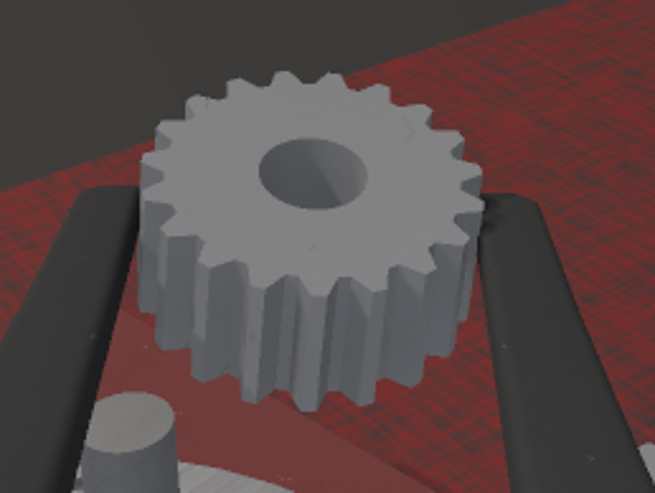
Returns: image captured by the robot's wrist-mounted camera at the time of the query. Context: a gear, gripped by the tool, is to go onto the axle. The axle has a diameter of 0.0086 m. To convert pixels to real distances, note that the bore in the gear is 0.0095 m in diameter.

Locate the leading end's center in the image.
(303, 281)
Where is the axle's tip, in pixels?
(125, 421)
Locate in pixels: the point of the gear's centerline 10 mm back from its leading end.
(311, 191)
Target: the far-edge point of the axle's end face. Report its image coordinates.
(126, 392)
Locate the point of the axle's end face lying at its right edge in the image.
(173, 416)
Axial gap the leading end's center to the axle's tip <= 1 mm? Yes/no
No
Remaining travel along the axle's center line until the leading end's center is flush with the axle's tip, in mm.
12 mm
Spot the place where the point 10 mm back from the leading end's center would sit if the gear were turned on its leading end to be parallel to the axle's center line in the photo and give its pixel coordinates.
(297, 178)
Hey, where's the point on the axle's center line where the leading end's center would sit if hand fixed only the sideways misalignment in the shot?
(115, 299)
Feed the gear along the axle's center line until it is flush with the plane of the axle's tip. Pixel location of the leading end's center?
(310, 402)
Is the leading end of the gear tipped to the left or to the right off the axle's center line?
Left
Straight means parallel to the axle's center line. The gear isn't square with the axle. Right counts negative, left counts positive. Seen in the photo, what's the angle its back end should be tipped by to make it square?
6°
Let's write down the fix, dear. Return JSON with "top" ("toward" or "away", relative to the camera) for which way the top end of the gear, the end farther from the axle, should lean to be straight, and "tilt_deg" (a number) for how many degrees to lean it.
{"top": "away", "tilt_deg": 12}
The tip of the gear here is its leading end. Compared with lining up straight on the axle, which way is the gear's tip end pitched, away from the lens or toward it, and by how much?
Away from the lens, 12°
